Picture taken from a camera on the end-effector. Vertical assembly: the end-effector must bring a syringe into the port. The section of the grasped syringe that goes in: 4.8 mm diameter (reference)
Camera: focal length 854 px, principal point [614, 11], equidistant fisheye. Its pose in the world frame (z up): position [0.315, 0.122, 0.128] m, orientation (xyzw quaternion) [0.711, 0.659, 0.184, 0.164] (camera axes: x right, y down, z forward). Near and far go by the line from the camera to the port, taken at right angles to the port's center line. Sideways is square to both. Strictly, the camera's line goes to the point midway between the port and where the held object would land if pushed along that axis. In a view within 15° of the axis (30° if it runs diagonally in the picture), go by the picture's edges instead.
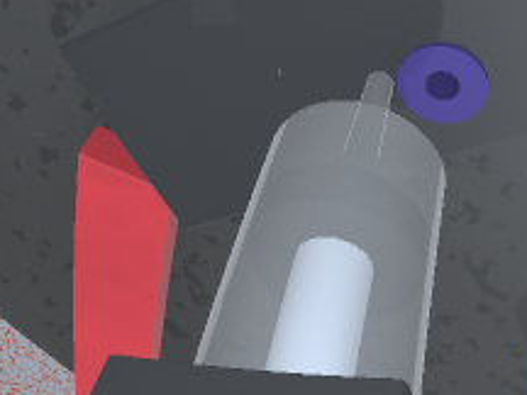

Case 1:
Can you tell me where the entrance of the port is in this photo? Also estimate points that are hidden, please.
[442, 85]

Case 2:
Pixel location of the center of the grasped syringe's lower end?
[380, 82]

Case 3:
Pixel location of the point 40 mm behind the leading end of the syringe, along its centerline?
[326, 295]

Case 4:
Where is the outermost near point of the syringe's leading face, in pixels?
[383, 71]

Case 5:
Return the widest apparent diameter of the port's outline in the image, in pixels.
35 px

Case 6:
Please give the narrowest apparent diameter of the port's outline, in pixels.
29 px

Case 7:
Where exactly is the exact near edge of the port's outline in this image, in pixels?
[446, 71]

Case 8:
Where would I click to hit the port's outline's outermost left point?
[425, 81]

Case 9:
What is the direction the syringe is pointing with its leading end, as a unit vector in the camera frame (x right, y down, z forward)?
[-0.07, -0.51, 0.86]

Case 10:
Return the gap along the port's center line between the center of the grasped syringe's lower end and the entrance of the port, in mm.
2.1 mm

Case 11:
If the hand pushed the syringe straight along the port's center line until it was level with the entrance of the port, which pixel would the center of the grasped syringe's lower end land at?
[383, 74]

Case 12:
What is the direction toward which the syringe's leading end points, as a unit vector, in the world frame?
[-0.04, -0.02, -1.00]

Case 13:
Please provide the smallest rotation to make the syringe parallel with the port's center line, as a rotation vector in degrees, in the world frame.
[1, -2, 0]

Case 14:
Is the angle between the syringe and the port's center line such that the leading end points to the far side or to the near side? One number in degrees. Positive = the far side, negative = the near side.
-2

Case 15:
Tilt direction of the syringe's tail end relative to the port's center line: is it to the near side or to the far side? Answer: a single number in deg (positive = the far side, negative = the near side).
2

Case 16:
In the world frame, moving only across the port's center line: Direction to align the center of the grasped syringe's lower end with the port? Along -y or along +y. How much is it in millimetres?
+y, 8.5 mm

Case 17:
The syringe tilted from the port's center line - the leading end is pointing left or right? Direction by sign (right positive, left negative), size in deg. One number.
-2

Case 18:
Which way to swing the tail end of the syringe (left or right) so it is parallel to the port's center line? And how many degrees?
Left, 2°

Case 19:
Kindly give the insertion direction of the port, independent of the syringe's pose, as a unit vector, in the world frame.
[0.00, 0.00, -1.00]
